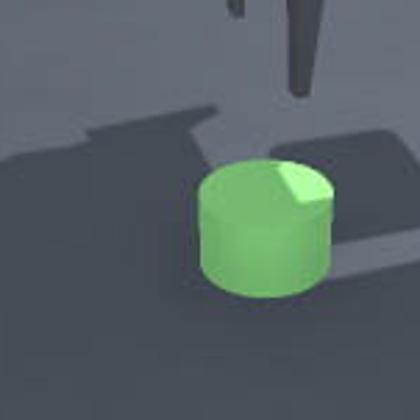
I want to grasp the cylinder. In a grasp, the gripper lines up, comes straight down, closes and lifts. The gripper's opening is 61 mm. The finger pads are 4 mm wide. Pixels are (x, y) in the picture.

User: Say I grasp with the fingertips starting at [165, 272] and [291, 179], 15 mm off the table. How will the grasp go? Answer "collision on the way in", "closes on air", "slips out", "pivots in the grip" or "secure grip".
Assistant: secure grip
